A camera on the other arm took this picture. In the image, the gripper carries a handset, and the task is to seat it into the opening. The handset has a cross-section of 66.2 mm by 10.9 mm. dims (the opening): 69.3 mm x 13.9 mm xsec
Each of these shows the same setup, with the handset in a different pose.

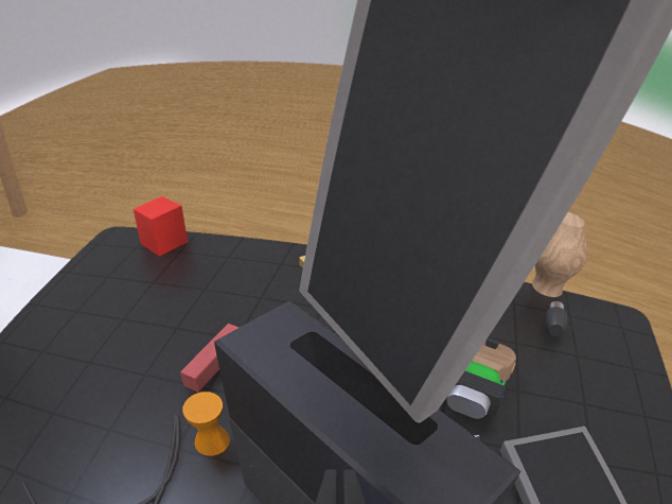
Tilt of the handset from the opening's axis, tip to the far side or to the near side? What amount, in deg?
Far side, 10 deg
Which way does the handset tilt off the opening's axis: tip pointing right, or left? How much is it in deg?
Left, 10 deg
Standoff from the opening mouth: 19.3 mm

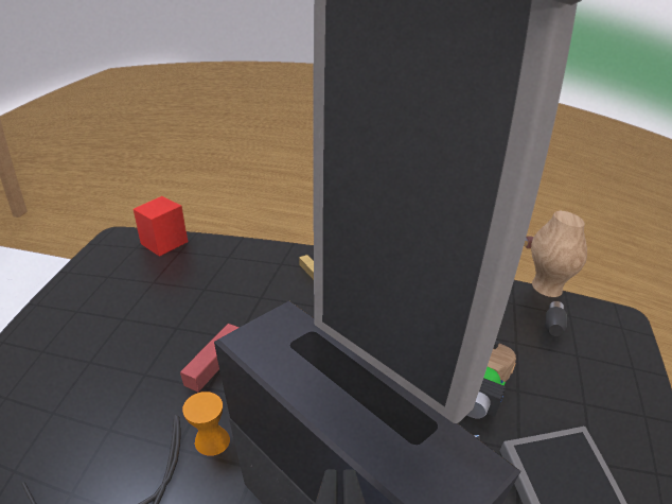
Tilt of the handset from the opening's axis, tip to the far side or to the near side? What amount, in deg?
0 deg
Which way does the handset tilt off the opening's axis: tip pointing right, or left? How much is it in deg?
0 deg
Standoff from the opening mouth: 16.1 mm

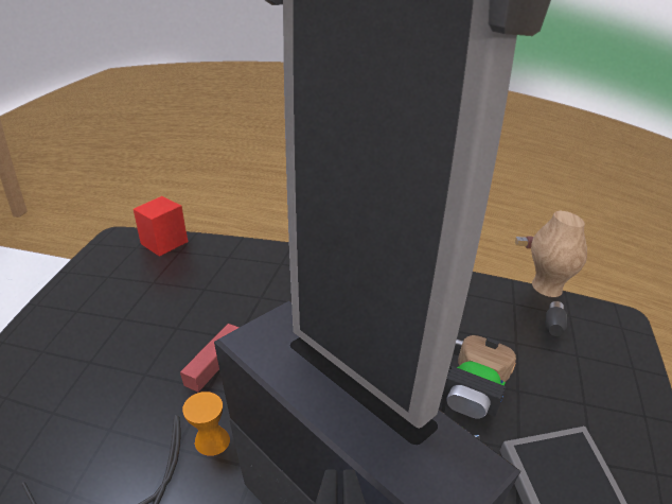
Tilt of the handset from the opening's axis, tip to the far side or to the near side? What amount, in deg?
0 deg
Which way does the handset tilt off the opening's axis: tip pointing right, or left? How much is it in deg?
0 deg
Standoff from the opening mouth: 6.5 mm

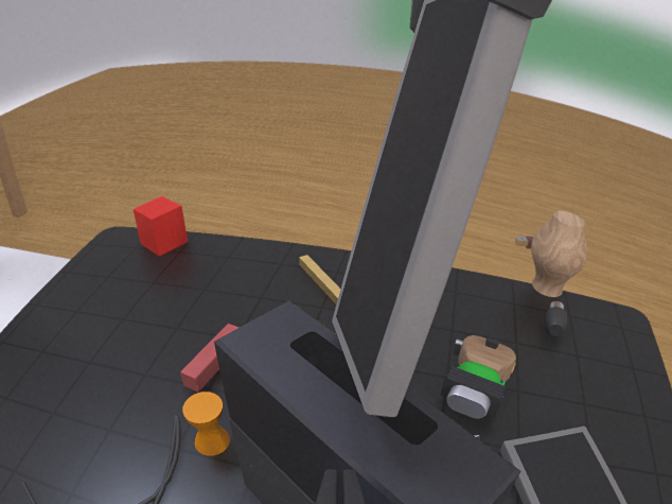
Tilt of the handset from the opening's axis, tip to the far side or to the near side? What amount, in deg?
Near side, 17 deg
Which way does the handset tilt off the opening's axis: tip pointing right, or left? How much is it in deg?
Left, 12 deg
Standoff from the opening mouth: 10.0 mm

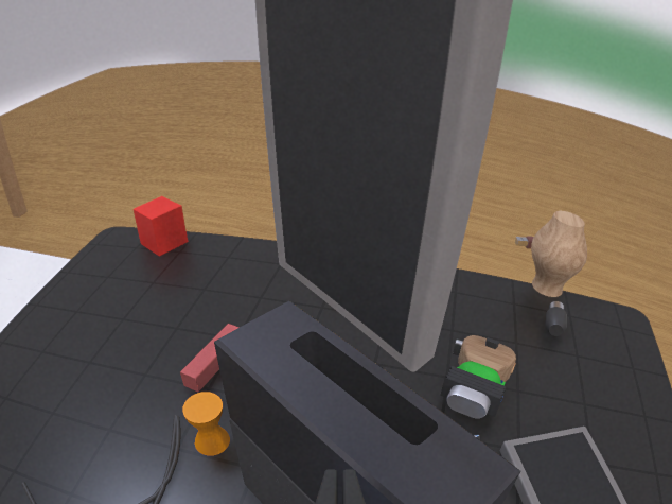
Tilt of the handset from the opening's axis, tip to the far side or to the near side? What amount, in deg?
Far side, 9 deg
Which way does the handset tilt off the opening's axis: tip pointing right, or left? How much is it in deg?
0 deg
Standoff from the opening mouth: 32.9 mm

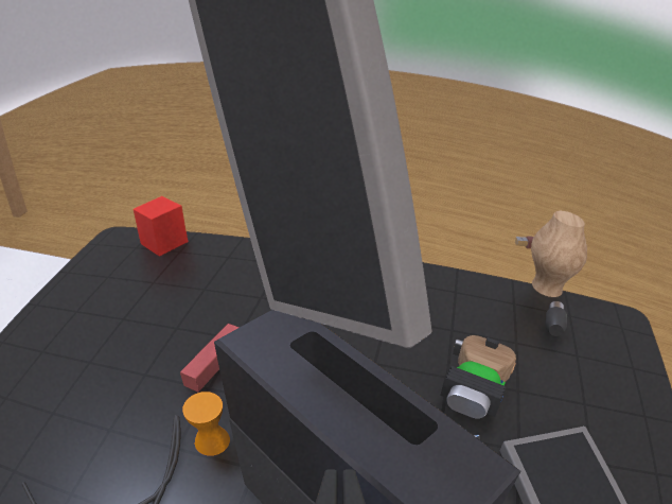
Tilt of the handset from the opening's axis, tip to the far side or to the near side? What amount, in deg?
Near side, 15 deg
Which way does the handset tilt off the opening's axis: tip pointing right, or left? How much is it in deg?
Right, 14 deg
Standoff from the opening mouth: 35.3 mm

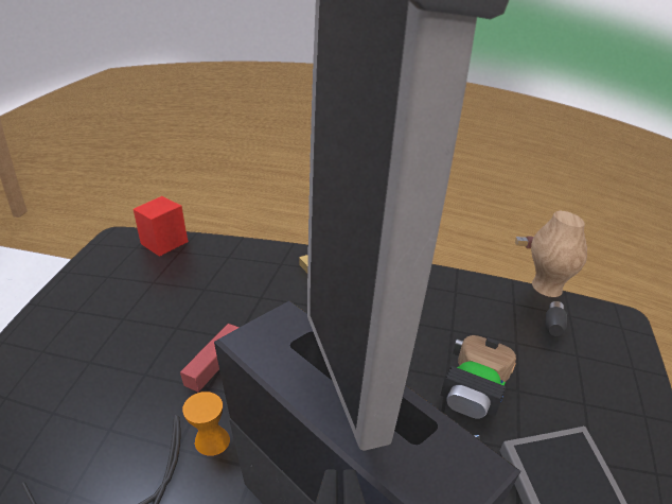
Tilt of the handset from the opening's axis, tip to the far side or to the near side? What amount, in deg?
Far side, 2 deg
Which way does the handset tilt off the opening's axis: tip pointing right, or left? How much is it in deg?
Left, 2 deg
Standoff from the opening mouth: 11.0 mm

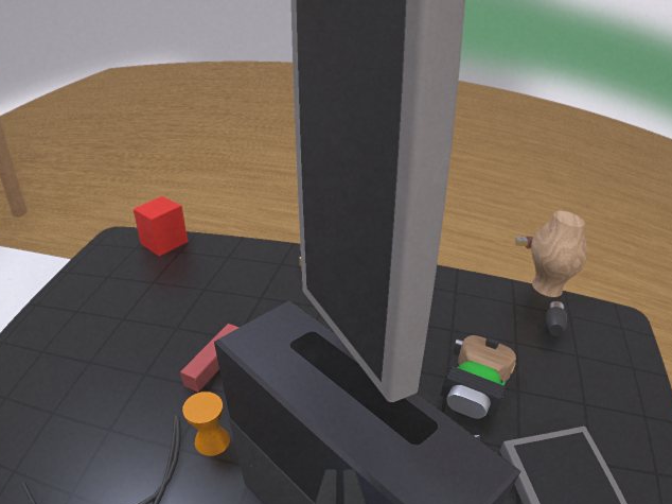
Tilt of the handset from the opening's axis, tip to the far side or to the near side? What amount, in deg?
Near side, 1 deg
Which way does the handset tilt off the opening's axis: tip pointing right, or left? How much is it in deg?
Right, 1 deg
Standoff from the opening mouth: 21.9 mm
